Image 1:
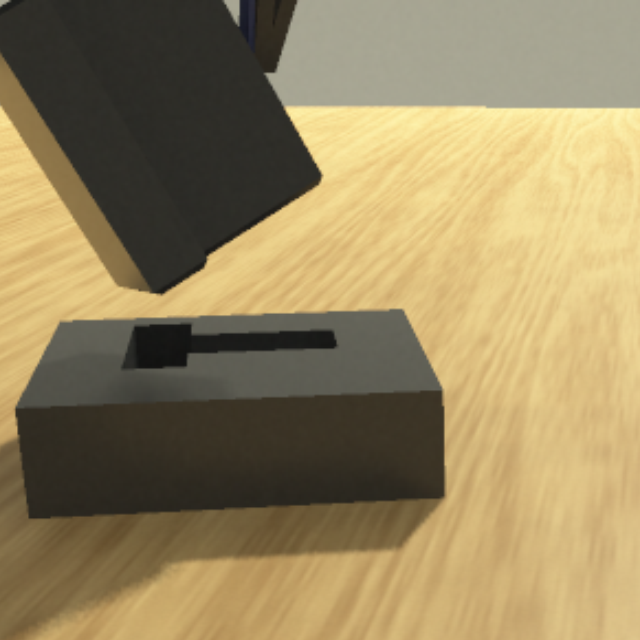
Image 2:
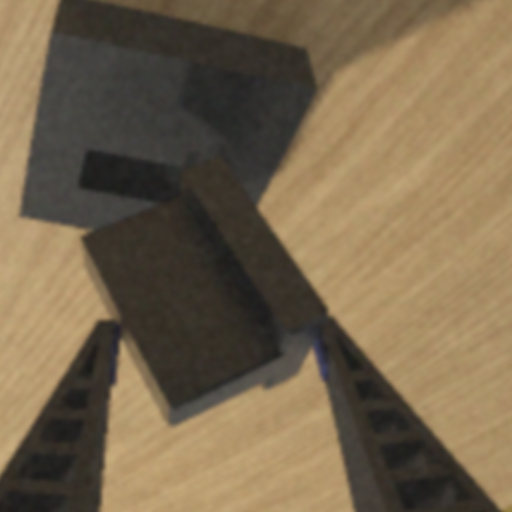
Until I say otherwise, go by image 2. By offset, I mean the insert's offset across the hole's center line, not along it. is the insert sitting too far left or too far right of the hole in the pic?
too far right
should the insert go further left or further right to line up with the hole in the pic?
further left
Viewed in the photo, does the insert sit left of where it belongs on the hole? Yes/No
No
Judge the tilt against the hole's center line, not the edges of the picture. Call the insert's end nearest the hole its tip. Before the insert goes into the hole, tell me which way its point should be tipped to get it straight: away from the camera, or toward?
Away
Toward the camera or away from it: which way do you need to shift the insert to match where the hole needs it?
Away
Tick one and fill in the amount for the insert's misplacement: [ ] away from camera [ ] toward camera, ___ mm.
Toward camera, 5.5 mm
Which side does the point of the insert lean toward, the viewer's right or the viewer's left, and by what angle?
The viewer's left, 27°
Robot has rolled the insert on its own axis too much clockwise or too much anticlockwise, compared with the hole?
anticlockwise
